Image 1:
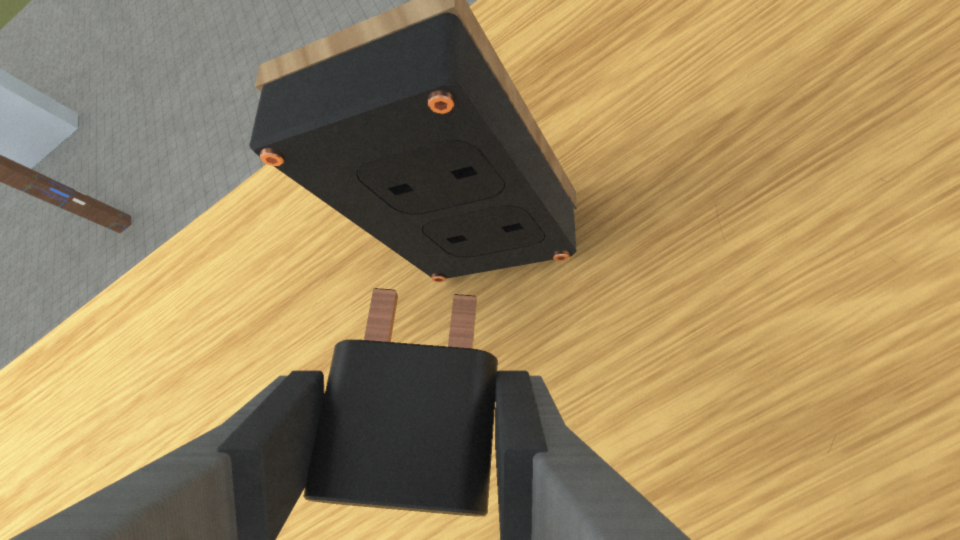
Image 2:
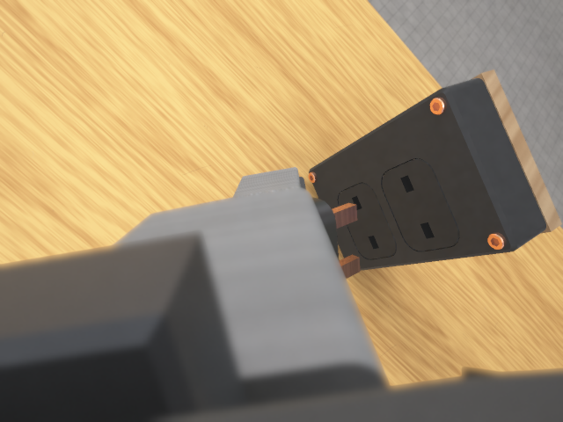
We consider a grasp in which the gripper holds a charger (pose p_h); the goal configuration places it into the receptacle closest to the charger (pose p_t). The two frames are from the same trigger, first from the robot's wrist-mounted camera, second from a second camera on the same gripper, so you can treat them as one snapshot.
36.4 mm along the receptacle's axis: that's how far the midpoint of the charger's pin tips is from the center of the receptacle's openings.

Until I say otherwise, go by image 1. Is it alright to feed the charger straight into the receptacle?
Not yet. Tilt the charger's rear end 4° right and 2° to the far side, pivoting on its leading end. Twist it 25° counterclockwise, as seen from its rear end. Then push it straight in.
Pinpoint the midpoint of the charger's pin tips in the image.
(425, 294)
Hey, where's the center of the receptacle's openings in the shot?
(431, 181)
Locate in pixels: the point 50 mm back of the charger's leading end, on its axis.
(398, 489)
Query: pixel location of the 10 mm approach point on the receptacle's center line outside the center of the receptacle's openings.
(430, 210)
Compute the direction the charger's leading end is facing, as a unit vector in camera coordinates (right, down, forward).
[0.08, -0.89, 0.44]
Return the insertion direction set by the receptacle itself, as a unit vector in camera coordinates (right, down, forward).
[0.01, -0.92, 0.40]
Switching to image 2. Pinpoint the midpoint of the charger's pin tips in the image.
(355, 237)
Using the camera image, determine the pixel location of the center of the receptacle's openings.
(417, 207)
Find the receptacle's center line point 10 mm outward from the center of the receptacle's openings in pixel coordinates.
(401, 214)
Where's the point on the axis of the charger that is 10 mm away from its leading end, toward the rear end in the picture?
(337, 245)
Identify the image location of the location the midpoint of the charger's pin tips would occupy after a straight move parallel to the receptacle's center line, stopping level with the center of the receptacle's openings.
(417, 207)
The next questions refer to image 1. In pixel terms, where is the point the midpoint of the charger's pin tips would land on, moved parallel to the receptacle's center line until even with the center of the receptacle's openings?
(431, 181)
